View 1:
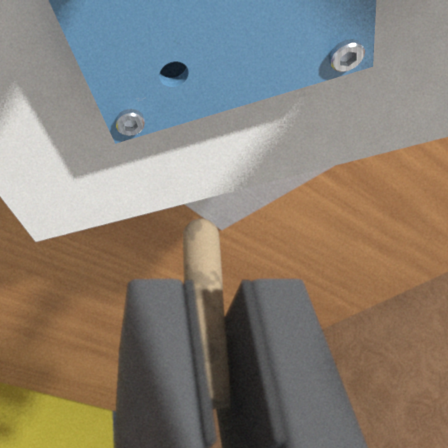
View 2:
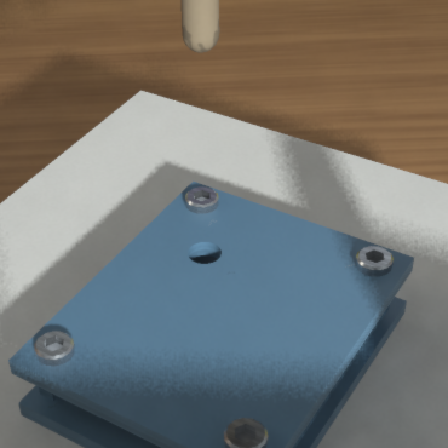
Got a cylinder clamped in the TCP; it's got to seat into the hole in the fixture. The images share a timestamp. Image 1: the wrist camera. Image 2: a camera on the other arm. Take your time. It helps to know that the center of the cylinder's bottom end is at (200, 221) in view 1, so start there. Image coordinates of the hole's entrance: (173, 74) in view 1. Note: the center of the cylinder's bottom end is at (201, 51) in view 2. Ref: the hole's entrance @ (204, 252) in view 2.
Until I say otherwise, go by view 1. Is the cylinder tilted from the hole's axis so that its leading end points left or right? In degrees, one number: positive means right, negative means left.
6
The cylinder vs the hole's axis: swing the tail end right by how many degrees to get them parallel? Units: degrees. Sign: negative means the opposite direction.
6
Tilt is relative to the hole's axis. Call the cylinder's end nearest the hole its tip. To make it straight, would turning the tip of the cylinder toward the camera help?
No
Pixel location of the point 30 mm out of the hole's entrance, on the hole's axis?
(192, 174)
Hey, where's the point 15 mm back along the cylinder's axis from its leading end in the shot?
(204, 305)
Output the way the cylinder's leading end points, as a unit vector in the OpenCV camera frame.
[0.07, -0.85, 0.52]
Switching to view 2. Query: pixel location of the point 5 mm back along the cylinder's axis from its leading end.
(200, 19)
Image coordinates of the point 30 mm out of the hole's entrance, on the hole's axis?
(201, 112)
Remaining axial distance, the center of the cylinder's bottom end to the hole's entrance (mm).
40.9 mm
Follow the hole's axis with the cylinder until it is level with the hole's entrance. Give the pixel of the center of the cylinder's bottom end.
(205, 252)
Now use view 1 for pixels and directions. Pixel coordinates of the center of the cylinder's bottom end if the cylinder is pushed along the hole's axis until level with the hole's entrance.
(173, 74)
